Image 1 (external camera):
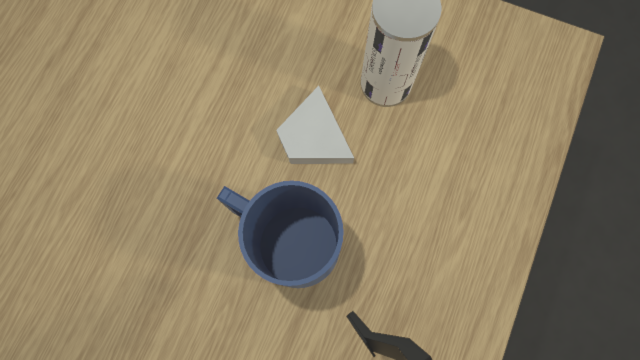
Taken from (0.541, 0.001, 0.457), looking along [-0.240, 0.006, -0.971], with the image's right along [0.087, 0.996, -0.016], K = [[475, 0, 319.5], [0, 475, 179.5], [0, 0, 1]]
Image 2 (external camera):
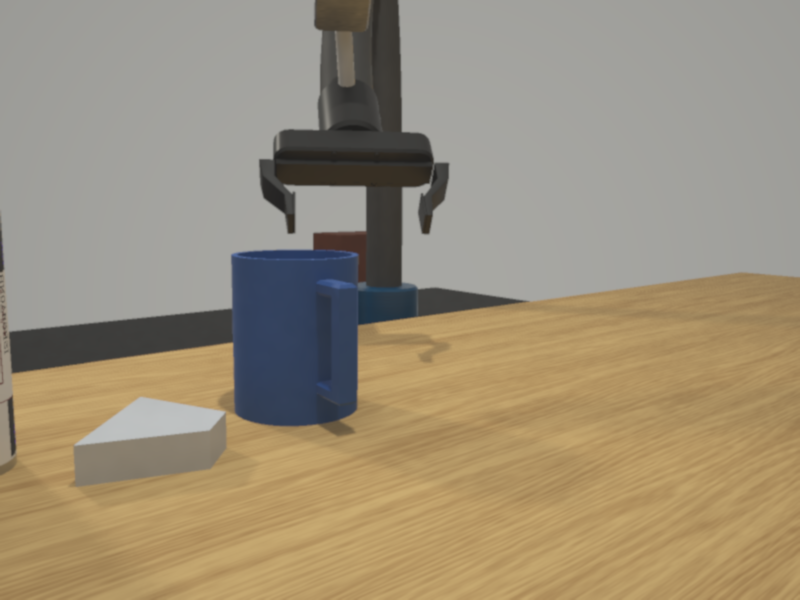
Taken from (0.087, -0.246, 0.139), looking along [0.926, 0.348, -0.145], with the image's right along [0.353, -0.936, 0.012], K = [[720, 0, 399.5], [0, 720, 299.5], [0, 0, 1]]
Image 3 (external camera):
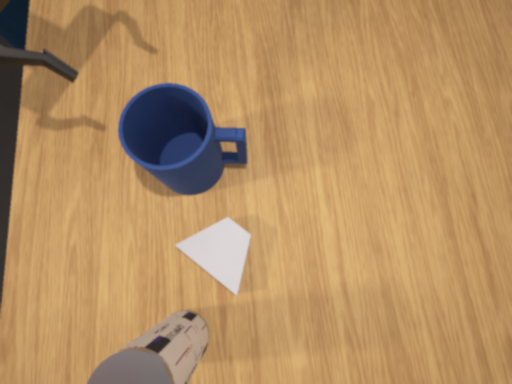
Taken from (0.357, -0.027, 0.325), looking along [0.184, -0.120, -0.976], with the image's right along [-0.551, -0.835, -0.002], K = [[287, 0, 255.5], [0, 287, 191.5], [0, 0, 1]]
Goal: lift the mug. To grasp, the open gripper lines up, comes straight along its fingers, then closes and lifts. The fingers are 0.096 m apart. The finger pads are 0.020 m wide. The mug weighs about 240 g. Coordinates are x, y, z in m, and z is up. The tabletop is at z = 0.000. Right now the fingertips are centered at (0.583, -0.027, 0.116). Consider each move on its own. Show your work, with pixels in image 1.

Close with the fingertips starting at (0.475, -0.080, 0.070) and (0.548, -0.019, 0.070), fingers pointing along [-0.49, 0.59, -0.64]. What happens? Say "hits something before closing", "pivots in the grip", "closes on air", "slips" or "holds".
Open fingertips: (222, 223) and (304, 308)
Their height above the table: 0.070 m
Way in: clear.
The fingers overlap it by 0.016 m from their tips.
They meet a corner or a slope.
That's too steep for friction to hold.
Answer: slips

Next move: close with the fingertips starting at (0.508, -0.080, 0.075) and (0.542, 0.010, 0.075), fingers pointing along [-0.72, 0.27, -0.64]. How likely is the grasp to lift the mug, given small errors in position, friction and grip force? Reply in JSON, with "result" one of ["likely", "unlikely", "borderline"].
Open fingertips: (223, 263) and (339, 297)
Their height above the table: 0.075 m
Way in: clear.
The fingers overlap it by 0.013 m from their tips.
They meet a corner or a slope.
That's too steep for friction to hold.
Answer: {"result": "unlikely"}

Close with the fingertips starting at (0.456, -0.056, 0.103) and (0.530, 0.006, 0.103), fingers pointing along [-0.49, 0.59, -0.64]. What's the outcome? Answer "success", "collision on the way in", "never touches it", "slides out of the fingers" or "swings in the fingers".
Open fingertips: (244, 190) and (333, 280)
Their height above the table: 0.103 m
Way in: clear.
The fingers overlap it by 0.007 m from their tips.
Width at the pads: 0.077 m
Once gripped, the pads press on it about 15° from head-on.
Weight: about 240 g
Center of mass: (289, 236)
The pads can hold that.
Answer: success
